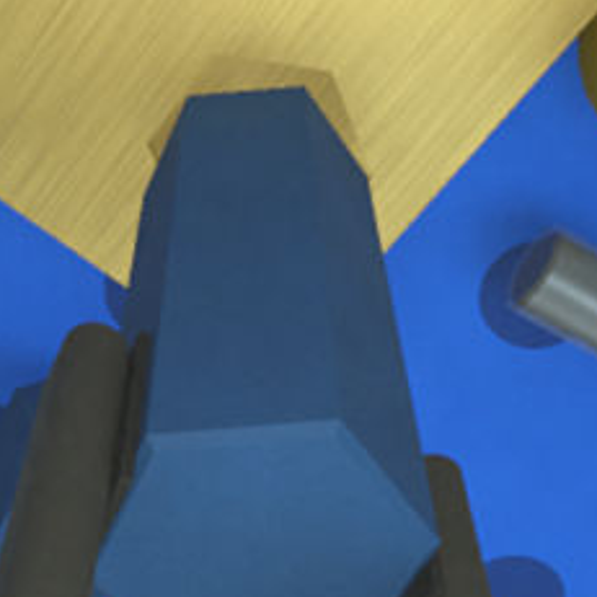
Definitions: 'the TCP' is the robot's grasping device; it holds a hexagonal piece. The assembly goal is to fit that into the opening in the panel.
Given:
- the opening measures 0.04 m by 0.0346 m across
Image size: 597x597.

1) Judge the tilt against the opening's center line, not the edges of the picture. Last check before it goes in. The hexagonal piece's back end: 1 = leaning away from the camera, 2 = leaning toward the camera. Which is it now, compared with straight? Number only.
1
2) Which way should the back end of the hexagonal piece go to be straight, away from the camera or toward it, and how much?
Toward the camera, 3 degrees.
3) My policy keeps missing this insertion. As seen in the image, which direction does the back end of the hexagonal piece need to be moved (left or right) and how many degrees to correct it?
Left, 5 degrees
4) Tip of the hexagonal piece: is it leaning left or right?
Left.
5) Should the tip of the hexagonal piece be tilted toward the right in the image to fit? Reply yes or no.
yes
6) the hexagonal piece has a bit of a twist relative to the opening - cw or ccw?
ccw
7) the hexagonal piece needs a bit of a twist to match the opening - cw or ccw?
cw
